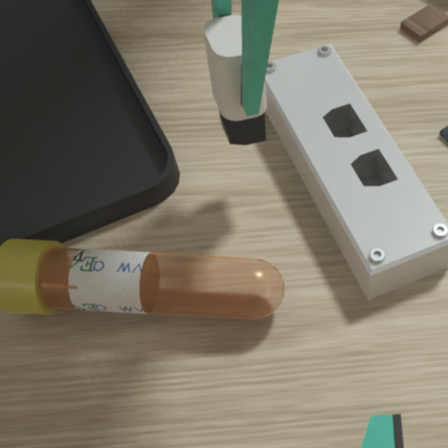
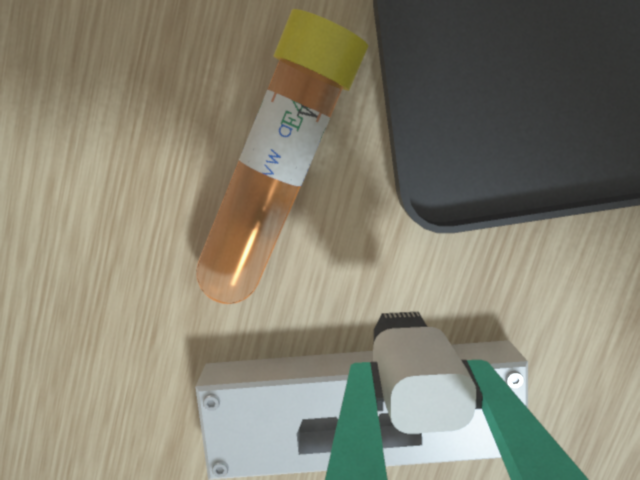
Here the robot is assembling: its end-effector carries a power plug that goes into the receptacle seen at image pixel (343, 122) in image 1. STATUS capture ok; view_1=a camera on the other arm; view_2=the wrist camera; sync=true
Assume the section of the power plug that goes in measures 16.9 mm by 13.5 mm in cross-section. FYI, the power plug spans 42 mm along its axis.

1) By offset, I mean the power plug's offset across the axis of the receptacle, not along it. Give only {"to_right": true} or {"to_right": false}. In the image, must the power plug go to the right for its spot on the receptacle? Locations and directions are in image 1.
{"to_right": true}
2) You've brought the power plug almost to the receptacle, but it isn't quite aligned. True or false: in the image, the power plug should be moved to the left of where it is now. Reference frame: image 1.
False
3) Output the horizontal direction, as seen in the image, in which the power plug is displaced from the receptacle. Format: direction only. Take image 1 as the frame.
left
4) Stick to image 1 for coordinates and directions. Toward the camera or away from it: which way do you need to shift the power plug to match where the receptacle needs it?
Away
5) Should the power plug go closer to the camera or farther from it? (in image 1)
Farther
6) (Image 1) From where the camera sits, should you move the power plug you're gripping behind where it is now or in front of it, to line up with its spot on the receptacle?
Behind
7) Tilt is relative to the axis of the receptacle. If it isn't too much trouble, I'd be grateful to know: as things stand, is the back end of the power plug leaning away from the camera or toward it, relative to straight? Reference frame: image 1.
Away
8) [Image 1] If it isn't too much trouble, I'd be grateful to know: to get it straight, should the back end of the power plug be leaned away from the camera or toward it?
Toward
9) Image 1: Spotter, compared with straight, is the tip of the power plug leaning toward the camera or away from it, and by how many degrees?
Toward the camera, 3.9°
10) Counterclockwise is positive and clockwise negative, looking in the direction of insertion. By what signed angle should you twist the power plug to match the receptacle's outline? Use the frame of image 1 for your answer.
+2.9°
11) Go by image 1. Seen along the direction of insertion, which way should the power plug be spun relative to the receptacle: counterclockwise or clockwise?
It should be spun counterclockwise.
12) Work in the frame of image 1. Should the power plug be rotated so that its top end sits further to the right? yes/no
no
